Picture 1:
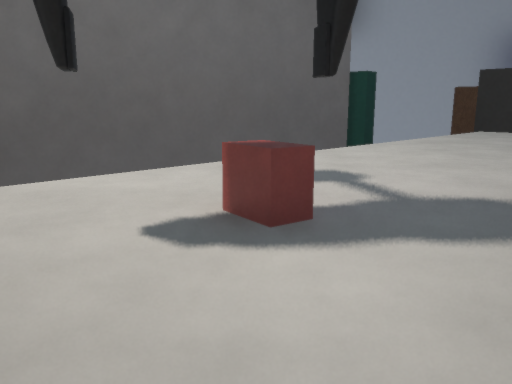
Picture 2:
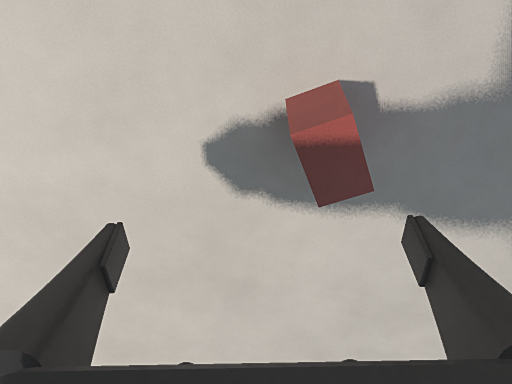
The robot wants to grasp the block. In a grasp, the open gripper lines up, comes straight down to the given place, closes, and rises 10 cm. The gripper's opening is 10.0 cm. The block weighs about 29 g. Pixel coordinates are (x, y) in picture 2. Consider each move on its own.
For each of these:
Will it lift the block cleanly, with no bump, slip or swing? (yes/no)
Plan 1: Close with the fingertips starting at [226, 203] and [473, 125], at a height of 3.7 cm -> no
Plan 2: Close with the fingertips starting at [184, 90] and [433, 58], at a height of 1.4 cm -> no
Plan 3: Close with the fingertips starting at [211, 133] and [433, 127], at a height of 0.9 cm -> yes
